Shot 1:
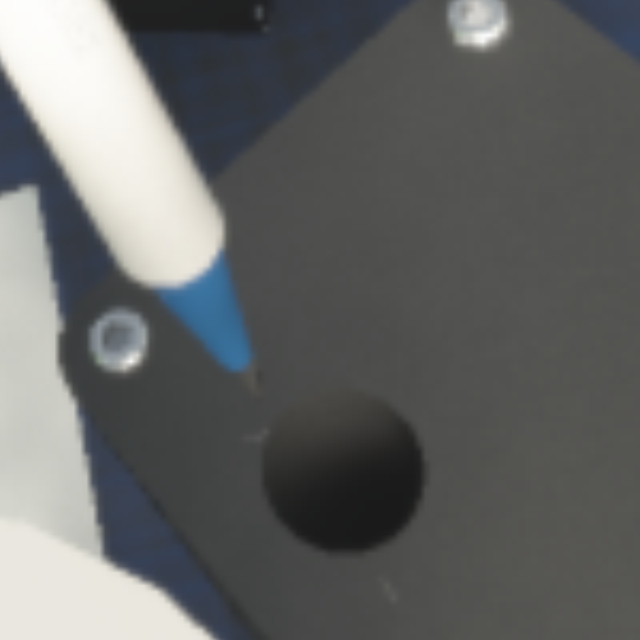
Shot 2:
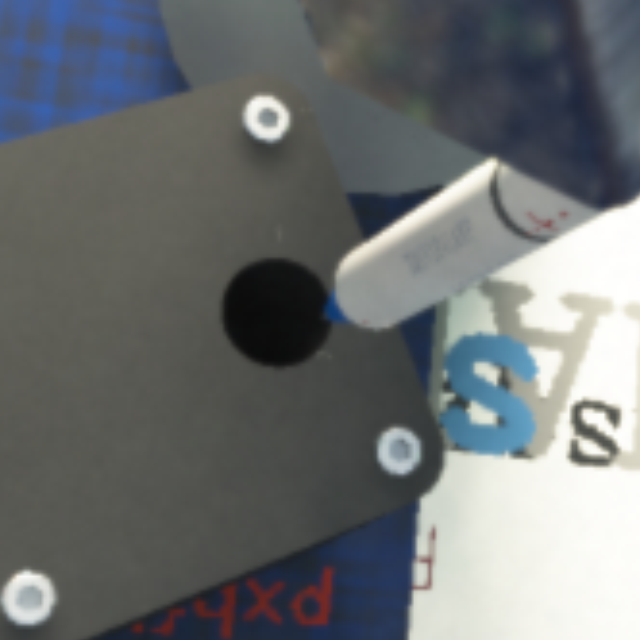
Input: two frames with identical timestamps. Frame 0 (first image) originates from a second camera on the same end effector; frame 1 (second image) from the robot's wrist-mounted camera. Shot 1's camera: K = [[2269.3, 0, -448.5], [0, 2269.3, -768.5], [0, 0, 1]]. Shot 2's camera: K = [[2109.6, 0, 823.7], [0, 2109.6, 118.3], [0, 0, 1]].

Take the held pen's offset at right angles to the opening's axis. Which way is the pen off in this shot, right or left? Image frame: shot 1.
It's off to the left.

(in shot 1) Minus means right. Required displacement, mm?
-2.9 mm

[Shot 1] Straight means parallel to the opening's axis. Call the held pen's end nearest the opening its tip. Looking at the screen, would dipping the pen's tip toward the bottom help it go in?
No

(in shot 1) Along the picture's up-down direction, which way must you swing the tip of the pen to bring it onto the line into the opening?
Upward

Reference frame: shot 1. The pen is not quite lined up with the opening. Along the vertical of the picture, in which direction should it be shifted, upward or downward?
Downward

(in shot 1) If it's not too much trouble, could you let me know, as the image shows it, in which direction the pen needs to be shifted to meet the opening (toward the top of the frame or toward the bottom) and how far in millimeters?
Toward the bottom of the frame, 2.1 mm

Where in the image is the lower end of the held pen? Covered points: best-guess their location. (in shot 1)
(257, 393)

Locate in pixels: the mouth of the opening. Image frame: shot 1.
(341, 468)

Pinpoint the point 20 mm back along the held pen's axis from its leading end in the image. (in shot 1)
(159, 220)

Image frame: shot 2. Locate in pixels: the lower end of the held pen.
(325, 316)

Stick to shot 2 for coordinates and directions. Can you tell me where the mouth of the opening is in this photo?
(277, 312)

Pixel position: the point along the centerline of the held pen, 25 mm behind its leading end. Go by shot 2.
(395, 275)

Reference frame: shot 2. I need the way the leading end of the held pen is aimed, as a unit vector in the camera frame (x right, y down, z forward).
[-0.46, 0.23, 0.86]

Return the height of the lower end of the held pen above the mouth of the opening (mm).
8.4

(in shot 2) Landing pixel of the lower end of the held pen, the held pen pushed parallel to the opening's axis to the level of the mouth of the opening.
(302, 334)

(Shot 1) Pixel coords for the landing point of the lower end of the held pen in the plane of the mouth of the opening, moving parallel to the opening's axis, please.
(295, 451)

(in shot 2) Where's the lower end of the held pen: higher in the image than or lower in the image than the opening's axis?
Lower
